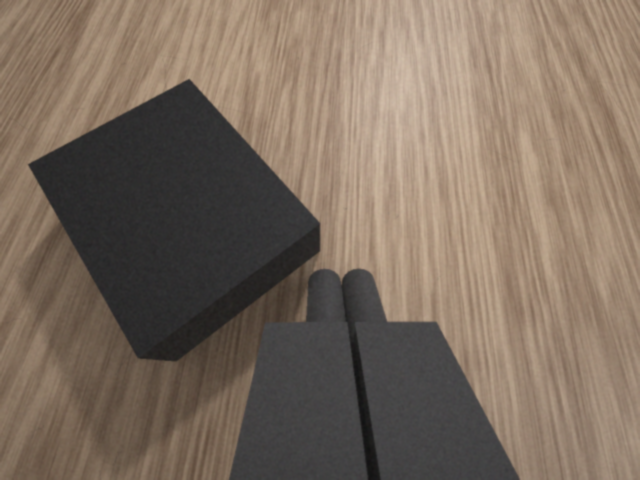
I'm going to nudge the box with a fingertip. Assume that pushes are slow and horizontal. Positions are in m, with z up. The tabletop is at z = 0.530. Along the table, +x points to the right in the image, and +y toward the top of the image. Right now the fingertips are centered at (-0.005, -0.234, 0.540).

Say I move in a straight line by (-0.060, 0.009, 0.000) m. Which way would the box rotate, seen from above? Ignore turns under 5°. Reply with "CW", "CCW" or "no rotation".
CW

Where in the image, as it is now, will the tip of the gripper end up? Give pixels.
(198, 268)

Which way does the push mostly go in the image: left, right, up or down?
left

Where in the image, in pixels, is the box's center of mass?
(183, 210)

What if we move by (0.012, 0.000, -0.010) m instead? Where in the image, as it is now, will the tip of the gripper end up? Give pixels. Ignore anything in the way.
(367, 294)

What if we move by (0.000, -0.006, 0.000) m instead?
(341, 302)

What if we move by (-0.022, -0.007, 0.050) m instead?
(267, 269)
